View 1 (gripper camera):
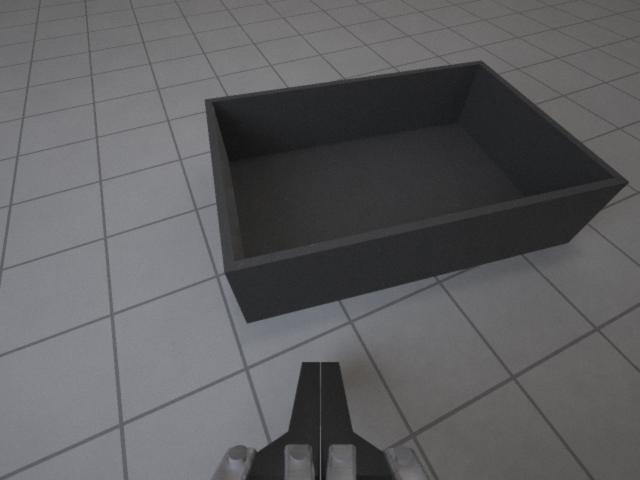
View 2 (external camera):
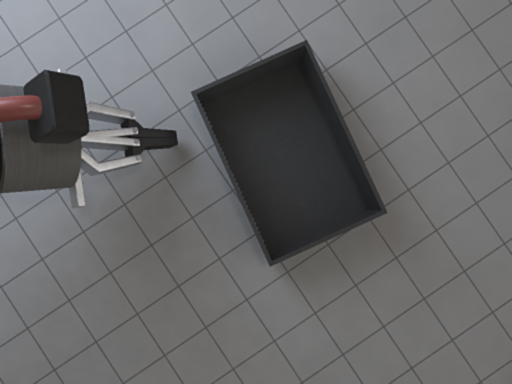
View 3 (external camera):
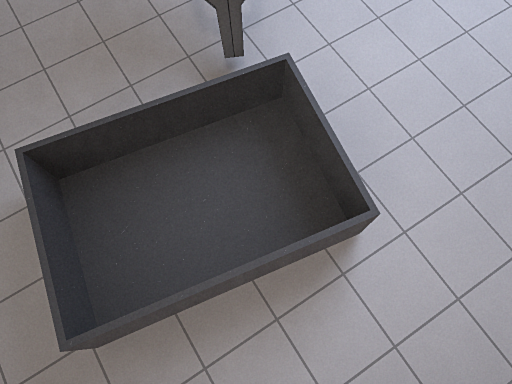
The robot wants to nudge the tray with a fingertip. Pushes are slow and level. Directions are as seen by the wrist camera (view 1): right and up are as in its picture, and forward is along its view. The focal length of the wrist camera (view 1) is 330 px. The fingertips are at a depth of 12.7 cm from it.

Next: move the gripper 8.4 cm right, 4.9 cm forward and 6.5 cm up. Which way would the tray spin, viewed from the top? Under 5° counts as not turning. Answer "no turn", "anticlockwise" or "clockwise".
anticlockwise

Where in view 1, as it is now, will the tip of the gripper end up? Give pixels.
(478, 223)
